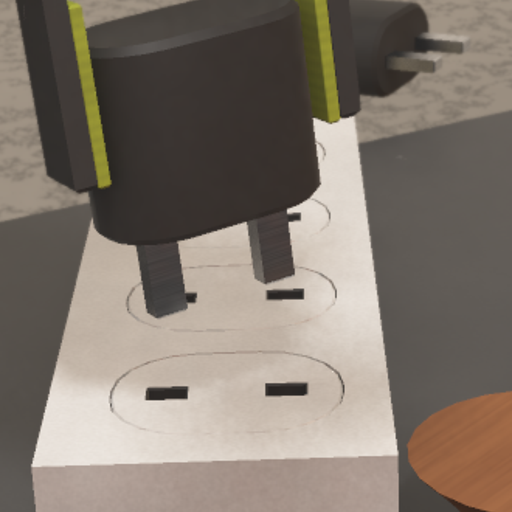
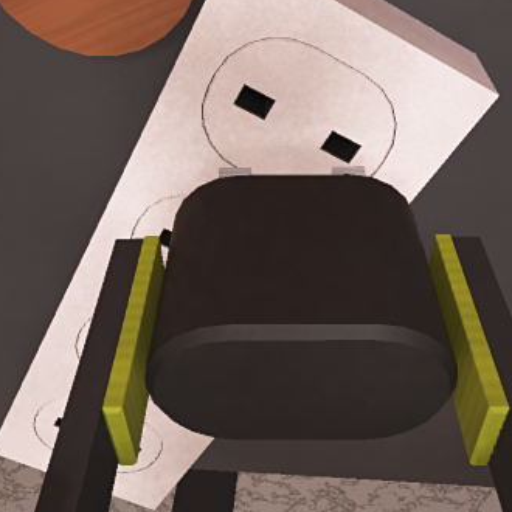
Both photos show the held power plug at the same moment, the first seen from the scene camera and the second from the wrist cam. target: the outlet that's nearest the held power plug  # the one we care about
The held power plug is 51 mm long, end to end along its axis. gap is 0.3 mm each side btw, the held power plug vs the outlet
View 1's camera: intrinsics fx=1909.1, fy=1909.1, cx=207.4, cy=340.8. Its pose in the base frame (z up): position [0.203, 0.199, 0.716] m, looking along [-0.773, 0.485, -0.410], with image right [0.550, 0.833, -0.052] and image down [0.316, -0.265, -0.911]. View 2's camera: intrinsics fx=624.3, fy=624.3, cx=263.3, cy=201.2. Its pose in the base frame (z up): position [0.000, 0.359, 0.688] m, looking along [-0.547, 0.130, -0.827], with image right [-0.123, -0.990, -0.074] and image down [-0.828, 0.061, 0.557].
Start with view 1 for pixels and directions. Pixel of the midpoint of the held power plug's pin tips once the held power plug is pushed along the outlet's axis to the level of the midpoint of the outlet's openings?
(226, 387)
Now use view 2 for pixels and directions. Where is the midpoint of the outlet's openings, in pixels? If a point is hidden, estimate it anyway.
(298, 125)
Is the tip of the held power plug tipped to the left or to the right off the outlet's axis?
Left
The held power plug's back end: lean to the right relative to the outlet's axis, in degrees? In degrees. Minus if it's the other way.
4
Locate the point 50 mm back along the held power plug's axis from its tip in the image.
(300, 387)
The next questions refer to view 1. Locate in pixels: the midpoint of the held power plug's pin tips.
(222, 295)
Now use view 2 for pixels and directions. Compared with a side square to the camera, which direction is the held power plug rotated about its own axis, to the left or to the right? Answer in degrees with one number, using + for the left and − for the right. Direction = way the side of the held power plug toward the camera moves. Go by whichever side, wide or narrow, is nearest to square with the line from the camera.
-3
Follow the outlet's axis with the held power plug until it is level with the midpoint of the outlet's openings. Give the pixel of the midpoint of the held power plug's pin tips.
(294, 131)
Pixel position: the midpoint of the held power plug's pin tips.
(291, 173)
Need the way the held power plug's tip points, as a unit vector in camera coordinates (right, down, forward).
[0.01, -0.61, 0.79]
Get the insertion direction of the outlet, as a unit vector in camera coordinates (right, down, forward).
[0.07, -0.56, 0.83]
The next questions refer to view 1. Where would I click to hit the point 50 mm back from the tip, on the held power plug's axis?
(182, 24)
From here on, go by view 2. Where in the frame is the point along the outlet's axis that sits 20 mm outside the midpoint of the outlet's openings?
(295, 172)
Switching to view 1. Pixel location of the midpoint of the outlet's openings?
(226, 391)
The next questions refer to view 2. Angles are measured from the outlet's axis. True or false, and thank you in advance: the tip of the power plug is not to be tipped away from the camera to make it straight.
False
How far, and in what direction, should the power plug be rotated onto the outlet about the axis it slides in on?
29 degrees clockwise
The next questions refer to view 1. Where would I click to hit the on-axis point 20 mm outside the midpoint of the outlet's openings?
(221, 290)
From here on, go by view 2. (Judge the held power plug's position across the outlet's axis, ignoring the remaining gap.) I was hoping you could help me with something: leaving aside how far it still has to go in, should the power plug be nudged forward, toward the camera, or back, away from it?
forward
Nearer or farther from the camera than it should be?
farther
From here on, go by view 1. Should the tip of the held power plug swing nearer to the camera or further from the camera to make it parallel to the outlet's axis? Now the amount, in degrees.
Further, 2°
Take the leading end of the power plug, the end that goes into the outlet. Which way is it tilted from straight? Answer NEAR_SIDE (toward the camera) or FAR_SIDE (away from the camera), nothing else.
NEAR_SIDE
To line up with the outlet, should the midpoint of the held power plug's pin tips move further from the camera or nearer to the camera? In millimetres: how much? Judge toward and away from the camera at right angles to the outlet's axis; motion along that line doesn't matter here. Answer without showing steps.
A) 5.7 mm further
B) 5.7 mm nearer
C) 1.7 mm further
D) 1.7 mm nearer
D
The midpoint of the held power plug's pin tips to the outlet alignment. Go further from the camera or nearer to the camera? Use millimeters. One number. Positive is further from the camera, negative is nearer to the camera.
-1.7
